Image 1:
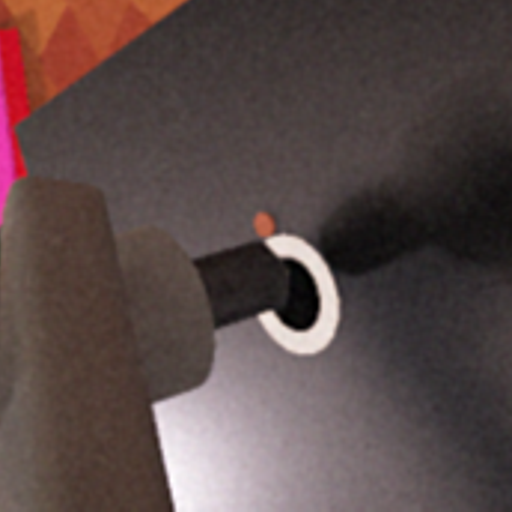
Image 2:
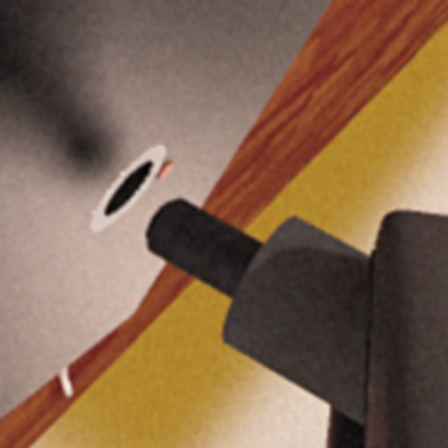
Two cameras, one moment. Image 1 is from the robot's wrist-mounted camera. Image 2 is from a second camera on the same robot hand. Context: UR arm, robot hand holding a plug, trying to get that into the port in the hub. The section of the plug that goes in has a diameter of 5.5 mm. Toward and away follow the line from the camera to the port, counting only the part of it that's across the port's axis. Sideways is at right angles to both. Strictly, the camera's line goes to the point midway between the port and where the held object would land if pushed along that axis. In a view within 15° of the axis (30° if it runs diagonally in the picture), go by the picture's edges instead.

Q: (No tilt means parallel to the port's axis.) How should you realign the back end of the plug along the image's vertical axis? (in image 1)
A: Tilt it up
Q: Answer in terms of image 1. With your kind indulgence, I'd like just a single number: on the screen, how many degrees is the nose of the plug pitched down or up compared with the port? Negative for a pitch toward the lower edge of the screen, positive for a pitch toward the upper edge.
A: +4°
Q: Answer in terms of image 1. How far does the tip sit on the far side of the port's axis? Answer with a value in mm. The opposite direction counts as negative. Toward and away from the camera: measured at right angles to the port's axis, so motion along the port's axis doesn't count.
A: -1.6
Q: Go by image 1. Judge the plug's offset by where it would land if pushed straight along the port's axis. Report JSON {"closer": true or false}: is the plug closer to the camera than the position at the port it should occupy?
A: {"closer": true}
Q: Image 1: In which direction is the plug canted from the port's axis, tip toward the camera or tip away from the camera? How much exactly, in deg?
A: Toward, 11 deg
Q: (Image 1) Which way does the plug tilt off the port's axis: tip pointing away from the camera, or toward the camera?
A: Toward
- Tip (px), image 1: (273, 272)
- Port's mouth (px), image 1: (292, 293)
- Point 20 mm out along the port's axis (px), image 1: (120, 335)
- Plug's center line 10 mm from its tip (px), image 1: (176, 302)
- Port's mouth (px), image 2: (128, 188)
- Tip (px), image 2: (159, 220)
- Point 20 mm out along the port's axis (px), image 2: (307, 330)
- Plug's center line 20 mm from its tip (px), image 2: (352, 329)
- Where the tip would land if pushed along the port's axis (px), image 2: (130, 197)
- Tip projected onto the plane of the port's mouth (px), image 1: (299, 266)
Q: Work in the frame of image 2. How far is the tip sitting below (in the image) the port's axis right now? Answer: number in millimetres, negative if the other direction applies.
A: 0.6
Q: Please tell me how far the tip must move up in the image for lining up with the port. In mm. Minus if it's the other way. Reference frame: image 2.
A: 0.6
